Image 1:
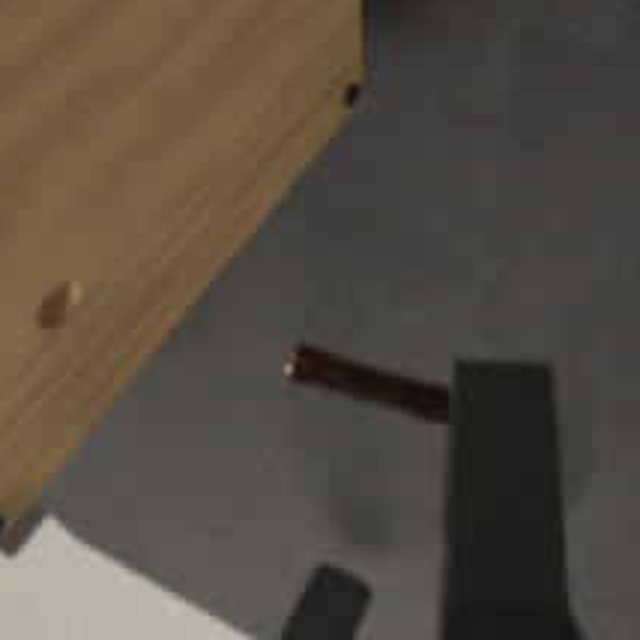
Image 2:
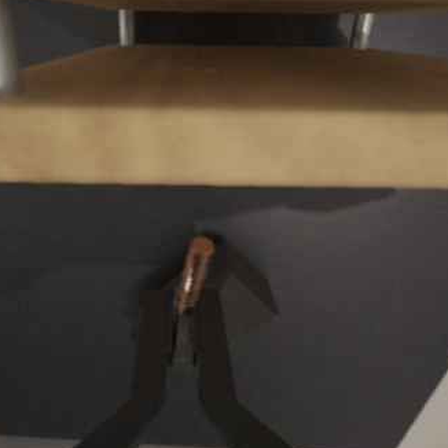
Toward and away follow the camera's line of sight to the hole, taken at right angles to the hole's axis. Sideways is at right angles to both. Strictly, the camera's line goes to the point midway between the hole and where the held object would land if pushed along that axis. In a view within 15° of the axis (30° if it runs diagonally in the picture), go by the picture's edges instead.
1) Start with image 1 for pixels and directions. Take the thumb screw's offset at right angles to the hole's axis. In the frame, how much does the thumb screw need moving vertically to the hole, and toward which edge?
5.5 mm, toward the bottom edge
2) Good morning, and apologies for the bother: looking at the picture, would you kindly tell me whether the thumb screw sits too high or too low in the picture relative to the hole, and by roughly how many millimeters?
Too high, by 5.5 mm
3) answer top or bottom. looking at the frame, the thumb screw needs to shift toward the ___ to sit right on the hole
bottom
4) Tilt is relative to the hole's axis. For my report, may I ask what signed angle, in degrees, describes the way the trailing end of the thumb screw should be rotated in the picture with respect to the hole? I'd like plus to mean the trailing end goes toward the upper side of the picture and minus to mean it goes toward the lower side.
-9°
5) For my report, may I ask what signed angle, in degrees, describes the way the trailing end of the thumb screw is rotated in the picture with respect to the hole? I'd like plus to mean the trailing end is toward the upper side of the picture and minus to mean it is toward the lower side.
+9°
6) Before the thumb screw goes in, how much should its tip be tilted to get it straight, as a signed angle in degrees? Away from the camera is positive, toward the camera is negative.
+12°
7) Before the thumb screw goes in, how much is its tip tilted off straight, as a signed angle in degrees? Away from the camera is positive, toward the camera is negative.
-12°
